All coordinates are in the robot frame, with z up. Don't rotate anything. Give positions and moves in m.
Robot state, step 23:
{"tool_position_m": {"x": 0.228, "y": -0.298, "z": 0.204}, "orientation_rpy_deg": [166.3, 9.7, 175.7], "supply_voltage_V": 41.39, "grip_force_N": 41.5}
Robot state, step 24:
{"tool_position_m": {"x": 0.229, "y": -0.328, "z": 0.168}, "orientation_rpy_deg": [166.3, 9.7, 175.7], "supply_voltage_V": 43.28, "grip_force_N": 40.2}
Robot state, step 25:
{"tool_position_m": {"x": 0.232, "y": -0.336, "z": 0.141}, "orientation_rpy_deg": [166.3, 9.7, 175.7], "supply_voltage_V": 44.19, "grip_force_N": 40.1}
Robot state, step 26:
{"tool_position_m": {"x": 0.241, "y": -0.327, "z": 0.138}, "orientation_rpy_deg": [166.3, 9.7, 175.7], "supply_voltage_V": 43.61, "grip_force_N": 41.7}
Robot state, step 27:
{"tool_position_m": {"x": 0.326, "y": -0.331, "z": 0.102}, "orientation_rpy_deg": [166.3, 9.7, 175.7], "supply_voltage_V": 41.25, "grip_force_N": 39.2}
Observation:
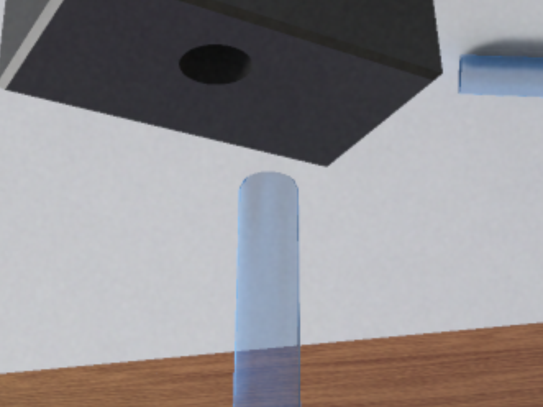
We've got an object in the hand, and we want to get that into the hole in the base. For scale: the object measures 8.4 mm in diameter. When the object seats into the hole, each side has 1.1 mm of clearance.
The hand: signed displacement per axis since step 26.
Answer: {"x": 0.085, "y": -0.004, "z": -0.036}
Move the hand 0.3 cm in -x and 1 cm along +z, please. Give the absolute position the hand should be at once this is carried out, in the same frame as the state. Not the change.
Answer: {"x": 0.323, "y": -0.331, "z": 0.112}
